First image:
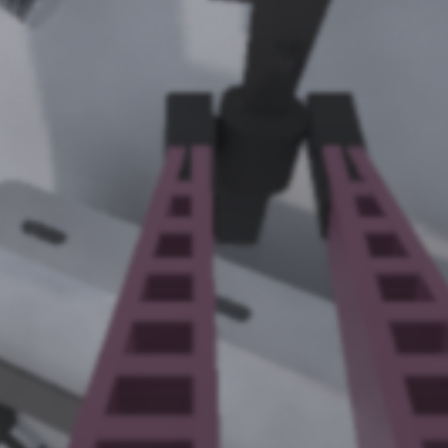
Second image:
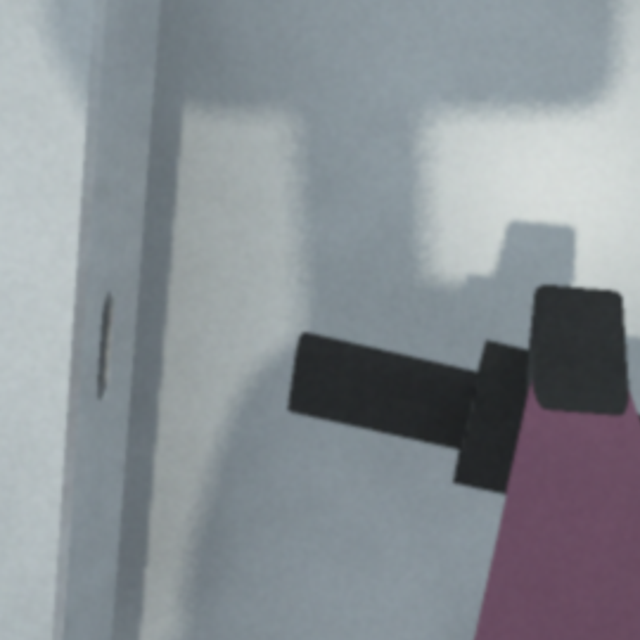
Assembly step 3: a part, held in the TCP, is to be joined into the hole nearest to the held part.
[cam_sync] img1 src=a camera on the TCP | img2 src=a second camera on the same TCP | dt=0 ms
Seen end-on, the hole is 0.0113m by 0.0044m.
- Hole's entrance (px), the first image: [224, 305]
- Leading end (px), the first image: [232, 238]
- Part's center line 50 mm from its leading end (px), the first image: [285, 21]
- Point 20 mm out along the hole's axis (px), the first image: [232, 234]
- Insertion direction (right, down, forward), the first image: [-0.05, 0.83, 0.56]
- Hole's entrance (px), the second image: [106, 346]
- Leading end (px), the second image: [294, 371]
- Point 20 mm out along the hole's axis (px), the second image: [303, 372]
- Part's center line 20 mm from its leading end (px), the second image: [483, 414]
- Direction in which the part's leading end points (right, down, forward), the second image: [-0.97, -0.22, -0.10]
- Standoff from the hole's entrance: 19.1 mm
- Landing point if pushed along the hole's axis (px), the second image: [105, 347]
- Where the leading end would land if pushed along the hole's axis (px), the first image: [224, 306]
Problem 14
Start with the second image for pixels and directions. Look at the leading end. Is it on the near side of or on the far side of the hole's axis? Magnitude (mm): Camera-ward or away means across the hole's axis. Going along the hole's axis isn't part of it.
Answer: Near side, 0.2 mm
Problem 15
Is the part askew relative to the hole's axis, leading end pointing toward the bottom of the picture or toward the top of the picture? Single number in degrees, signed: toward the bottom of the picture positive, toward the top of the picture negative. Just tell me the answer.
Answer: -5.4
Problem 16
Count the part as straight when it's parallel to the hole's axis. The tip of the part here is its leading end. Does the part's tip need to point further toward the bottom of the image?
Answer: Yes
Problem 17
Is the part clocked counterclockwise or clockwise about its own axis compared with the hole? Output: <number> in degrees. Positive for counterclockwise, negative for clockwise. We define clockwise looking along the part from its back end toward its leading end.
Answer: 25.3
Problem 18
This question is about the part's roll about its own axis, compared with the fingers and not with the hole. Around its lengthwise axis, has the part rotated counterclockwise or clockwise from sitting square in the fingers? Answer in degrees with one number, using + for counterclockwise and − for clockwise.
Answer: -0.2
